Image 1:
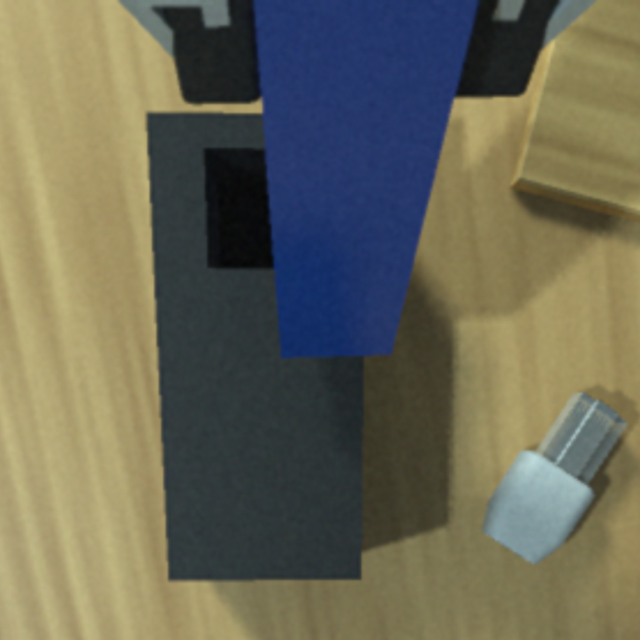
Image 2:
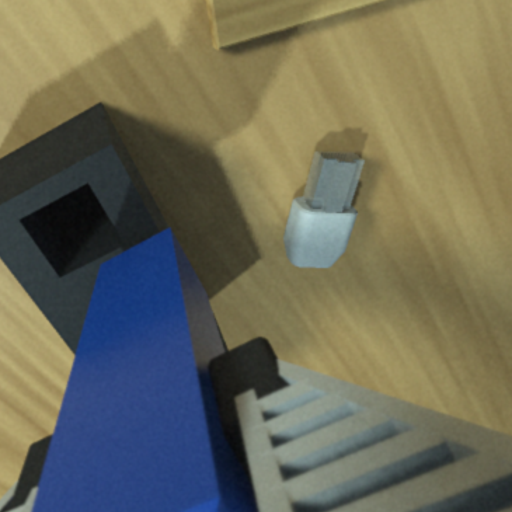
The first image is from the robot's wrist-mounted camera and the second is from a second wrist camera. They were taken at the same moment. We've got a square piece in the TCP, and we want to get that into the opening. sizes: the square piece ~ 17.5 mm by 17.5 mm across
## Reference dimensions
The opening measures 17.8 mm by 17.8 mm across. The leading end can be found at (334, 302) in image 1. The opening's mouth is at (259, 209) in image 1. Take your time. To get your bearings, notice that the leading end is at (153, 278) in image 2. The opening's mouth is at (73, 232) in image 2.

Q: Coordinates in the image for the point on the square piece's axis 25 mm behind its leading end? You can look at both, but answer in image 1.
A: (339, 218)

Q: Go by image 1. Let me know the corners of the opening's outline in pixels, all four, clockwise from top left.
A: (203, 148), (313, 148), (314, 268), (207, 268)

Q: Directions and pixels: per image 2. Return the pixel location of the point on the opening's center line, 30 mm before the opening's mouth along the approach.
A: (75, 308)

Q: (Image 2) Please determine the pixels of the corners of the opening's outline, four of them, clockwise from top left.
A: (18, 220), (88, 182), (125, 244), (59, 278)

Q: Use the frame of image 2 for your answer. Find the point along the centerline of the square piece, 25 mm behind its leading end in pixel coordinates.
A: (155, 322)

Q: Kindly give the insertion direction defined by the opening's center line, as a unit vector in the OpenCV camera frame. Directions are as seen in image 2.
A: [-0.09, -0.53, 0.85]

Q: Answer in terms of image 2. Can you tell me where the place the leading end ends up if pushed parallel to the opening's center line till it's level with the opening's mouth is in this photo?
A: (148, 259)

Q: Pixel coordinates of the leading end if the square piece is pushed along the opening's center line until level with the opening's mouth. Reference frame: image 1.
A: (332, 310)

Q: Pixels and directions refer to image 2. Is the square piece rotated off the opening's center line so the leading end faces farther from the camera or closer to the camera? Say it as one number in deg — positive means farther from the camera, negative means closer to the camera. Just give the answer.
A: 15

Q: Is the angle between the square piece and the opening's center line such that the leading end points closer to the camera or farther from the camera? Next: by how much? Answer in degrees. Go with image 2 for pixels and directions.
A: 15° farther

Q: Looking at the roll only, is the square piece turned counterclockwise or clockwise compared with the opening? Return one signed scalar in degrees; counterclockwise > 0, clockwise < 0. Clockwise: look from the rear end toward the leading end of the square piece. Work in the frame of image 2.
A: 2

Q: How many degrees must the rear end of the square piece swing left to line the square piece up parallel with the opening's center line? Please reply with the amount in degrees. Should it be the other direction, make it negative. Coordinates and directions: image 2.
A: -6

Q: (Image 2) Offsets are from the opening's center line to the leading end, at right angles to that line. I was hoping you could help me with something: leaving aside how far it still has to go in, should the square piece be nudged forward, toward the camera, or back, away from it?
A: forward
